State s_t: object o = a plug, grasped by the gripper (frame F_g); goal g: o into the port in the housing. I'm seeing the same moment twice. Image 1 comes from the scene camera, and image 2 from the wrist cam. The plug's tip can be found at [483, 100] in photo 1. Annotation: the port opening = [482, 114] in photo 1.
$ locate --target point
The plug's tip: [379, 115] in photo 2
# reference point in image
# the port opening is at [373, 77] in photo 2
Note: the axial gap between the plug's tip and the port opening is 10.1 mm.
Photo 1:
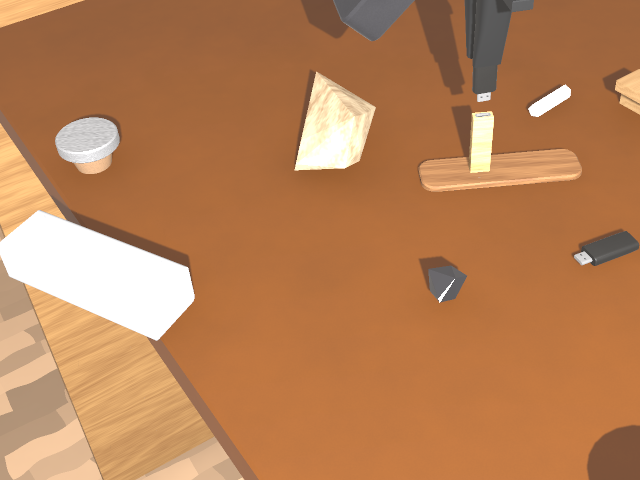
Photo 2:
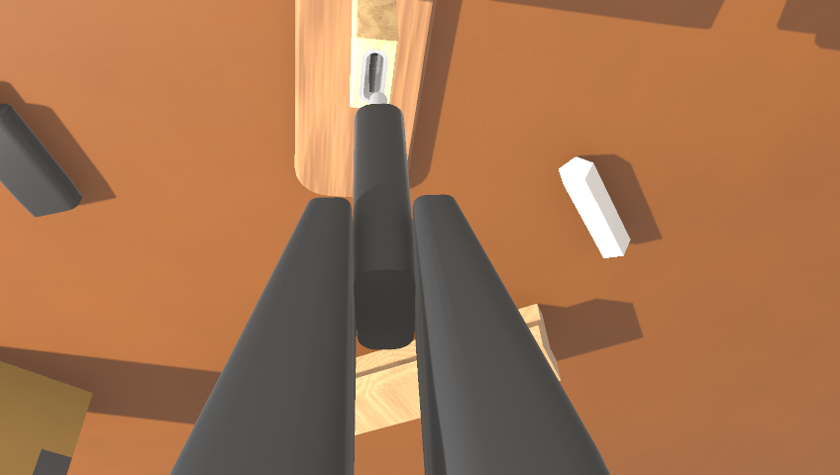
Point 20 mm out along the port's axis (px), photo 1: [484, 86]
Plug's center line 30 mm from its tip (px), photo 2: [383, 266]
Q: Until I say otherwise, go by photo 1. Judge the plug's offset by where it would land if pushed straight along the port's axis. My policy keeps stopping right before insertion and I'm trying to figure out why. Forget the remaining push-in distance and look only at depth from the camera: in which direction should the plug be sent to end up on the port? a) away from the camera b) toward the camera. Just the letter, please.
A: b
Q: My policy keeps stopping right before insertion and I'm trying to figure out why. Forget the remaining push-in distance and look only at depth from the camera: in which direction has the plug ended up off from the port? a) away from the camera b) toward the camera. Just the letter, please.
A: a
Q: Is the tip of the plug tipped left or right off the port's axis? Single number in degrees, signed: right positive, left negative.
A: 1.3
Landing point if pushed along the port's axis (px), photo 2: [378, 77]
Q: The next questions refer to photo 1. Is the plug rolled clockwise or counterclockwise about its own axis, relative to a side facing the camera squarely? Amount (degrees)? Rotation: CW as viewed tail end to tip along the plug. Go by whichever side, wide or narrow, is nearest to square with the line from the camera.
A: Can't tell exactly from this view: somewhere between 7.0 deg clockwise and 23.0 deg counterclockwise. A closer look or another angle would help.
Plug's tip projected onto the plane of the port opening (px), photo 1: [482, 114]
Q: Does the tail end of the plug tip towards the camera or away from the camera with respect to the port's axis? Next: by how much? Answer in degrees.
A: Towards, 0.2 deg
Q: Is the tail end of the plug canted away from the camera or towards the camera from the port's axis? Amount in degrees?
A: Towards, 0.2 deg
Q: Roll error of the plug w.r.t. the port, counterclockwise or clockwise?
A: Counterclockwise
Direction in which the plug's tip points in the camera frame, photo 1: [0.08, 0.73, 0.67]
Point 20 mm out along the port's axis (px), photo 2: [374, 158]
